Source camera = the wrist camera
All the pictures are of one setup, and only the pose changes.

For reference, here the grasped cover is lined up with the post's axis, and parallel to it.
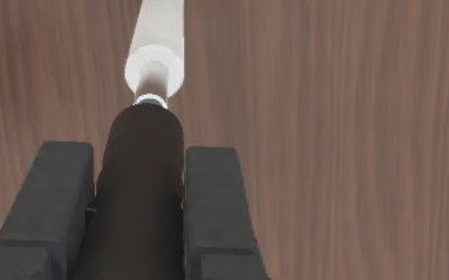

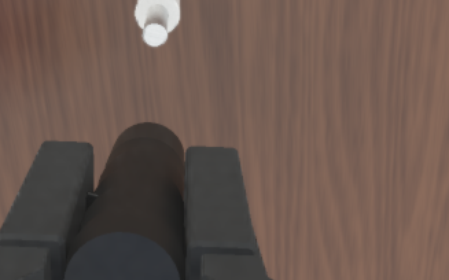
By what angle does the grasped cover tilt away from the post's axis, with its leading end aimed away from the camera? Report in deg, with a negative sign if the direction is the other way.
13.9
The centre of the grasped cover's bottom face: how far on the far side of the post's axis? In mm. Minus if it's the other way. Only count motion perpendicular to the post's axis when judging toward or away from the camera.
3.3
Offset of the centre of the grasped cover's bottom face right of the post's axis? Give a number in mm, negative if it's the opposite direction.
2.0
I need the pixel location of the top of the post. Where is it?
[154, 36]
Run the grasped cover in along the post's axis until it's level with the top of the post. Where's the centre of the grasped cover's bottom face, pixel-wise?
[159, 47]
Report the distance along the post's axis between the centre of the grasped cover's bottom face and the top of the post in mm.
63.4 mm

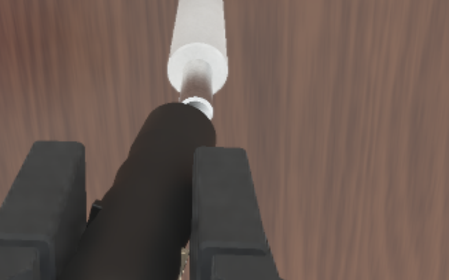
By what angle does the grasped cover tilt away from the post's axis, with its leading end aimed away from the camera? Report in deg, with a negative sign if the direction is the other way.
0.9
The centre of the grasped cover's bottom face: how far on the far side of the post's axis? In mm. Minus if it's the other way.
-0.6
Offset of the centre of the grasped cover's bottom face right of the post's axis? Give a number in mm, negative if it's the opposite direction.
-2.9
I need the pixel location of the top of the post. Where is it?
[195, 114]
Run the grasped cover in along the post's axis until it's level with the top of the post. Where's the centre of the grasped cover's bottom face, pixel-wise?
[182, 110]
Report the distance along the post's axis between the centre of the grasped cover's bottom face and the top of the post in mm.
10.5 mm

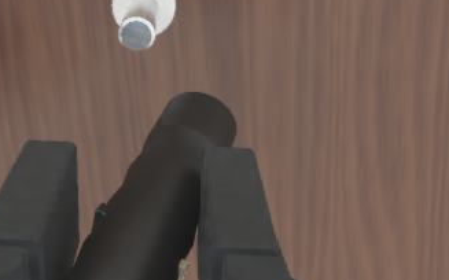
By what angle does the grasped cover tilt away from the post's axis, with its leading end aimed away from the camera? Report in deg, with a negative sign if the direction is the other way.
-11.9
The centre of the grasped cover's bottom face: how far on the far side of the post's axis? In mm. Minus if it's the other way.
13.4
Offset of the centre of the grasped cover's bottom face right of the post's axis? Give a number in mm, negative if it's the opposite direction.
13.9
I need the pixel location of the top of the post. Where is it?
[136, 35]
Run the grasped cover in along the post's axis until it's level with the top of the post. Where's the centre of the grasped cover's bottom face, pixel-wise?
[198, 98]
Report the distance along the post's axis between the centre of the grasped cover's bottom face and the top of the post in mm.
11.5 mm

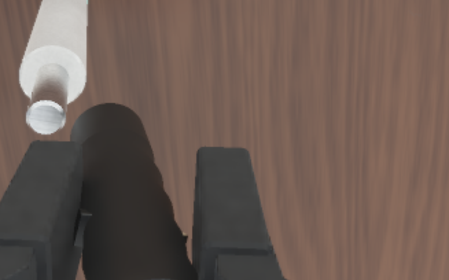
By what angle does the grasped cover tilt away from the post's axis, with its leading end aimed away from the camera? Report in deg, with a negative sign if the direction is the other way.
-0.1
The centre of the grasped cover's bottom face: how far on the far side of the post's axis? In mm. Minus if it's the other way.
3.0
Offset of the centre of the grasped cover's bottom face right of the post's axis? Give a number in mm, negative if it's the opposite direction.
12.2
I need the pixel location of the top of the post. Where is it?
[45, 119]
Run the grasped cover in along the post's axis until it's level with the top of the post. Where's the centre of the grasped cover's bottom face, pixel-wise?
[107, 134]
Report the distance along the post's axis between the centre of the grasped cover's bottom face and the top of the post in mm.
0.7 mm

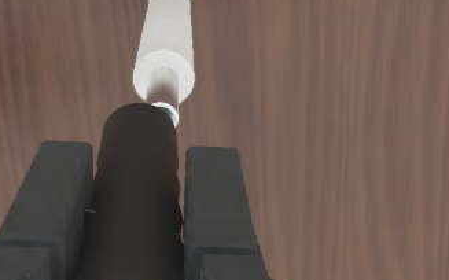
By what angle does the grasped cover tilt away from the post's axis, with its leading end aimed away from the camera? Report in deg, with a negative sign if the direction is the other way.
0.0
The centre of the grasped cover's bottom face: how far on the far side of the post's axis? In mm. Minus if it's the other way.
0.6
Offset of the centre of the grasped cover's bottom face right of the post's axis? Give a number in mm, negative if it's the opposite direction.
-3.9
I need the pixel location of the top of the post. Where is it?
[160, 120]
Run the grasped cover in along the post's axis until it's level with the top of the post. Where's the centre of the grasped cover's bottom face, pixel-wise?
[141, 120]
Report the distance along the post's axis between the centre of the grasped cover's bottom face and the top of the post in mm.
6.9 mm

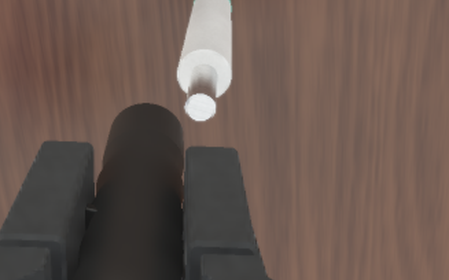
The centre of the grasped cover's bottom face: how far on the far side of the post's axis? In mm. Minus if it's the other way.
-3.4
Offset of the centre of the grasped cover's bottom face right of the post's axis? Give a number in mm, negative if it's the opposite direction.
-10.4
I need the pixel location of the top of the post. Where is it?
[200, 109]
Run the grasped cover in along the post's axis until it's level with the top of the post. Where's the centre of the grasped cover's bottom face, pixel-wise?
[161, 88]
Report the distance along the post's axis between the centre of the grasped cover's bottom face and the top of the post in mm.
25.1 mm

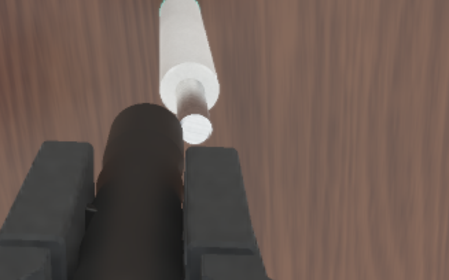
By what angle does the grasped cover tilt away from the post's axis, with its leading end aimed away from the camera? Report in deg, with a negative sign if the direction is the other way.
0.2
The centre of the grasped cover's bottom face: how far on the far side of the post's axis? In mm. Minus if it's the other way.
-4.7
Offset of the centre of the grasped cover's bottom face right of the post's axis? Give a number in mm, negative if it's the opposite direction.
-10.2
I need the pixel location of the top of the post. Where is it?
[194, 131]
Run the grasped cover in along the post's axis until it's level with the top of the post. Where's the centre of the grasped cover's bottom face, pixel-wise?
[147, 114]
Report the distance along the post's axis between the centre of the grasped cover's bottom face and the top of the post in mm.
10.2 mm
